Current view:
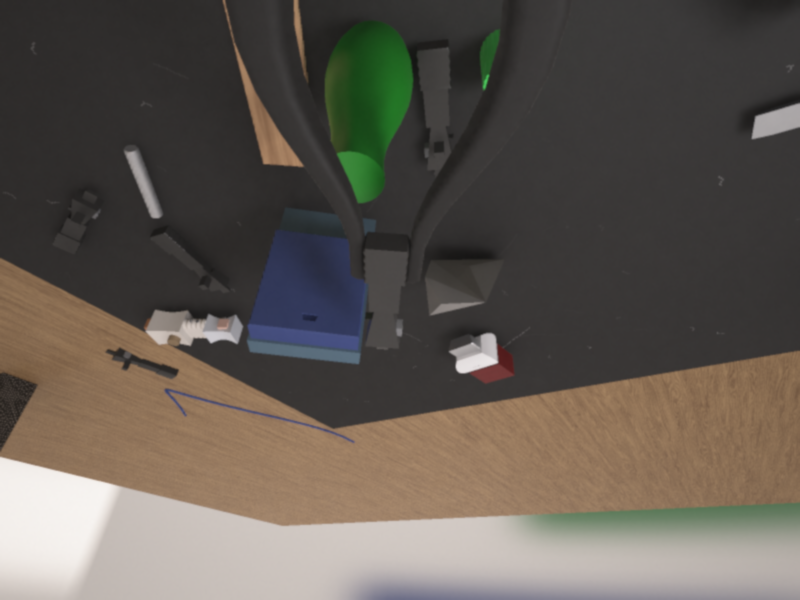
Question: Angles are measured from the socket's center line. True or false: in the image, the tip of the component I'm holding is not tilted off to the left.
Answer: True
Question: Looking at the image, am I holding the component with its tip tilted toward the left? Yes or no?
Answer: No
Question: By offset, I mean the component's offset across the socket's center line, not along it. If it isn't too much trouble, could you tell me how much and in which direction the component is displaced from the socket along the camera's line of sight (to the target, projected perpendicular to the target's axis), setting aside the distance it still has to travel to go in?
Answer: 22 mm toward the camera
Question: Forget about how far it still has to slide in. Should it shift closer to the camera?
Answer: No
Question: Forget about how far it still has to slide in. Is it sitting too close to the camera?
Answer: Yes
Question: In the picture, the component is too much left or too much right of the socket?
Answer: Too much right
